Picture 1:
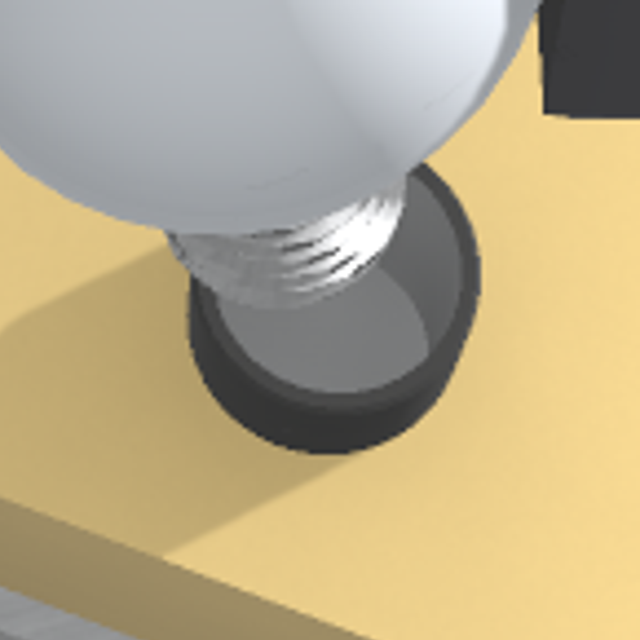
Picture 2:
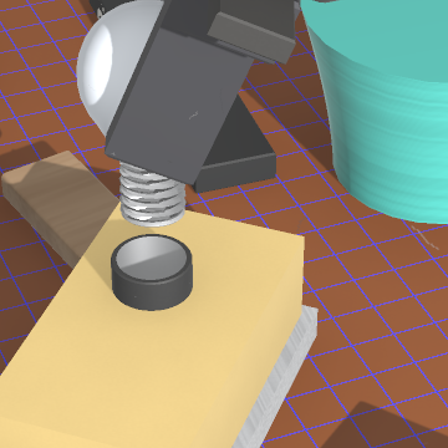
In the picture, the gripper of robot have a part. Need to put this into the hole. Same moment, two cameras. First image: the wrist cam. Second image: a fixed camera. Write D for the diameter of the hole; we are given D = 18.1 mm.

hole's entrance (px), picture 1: (337, 270)
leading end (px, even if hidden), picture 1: (282, 193)
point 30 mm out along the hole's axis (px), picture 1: (386, 60)
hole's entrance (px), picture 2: (151, 257)
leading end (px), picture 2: (153, 213)
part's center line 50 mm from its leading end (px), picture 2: (148, 28)
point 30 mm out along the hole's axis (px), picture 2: (148, 162)
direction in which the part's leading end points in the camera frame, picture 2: [-0.01, 0.83, 0.55]
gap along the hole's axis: 11 mm
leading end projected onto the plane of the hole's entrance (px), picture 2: (154, 246)
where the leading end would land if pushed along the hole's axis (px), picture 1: (271, 260)

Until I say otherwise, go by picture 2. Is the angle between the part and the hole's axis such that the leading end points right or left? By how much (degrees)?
0 degrees

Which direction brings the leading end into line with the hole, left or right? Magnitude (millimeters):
left, 1 mm

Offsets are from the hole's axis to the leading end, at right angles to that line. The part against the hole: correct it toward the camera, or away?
toward the camera

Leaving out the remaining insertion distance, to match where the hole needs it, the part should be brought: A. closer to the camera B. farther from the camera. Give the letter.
A

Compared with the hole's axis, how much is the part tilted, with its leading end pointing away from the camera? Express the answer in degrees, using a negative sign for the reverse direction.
-9

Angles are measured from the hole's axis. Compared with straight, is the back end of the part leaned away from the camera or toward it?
Away from the camera
